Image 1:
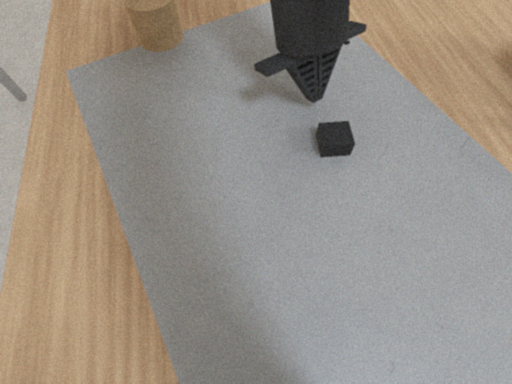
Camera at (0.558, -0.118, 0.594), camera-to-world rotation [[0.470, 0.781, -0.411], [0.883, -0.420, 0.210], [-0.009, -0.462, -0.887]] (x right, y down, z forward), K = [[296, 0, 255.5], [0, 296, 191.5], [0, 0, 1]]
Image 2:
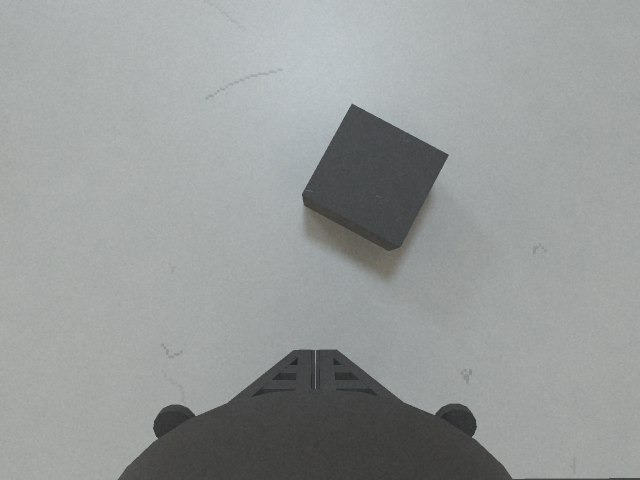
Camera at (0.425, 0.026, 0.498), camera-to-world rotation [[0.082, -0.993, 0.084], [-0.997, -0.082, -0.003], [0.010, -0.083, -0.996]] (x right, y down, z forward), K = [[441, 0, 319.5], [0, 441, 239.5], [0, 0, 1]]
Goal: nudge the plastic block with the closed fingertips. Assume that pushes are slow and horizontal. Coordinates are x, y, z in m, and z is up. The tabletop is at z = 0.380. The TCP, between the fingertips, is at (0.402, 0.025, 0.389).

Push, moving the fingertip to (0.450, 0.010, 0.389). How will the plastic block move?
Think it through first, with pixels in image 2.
The push goes from (315, 369) to (389, 182).
In image 2, it goes mostly up.
The center of mass is at (371, 181).
The push's line passes right of the center of mass.
Pushing up, right of the center of mass, turns it counterclockwise.
Answer: It slides, and turns counterclockwise by about 35° (seen from above).

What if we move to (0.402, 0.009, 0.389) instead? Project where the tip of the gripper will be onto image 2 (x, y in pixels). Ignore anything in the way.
(380, 374)
